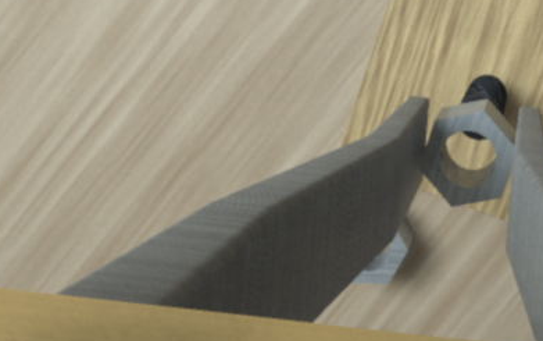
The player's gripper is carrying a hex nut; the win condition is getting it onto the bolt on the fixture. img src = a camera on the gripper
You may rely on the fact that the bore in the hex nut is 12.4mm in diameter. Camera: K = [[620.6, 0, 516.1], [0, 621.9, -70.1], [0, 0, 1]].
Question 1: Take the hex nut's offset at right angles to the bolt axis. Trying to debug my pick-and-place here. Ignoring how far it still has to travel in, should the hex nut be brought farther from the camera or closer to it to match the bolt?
Closer
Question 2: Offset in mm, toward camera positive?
-2.3 mm
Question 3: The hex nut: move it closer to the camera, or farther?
Closer
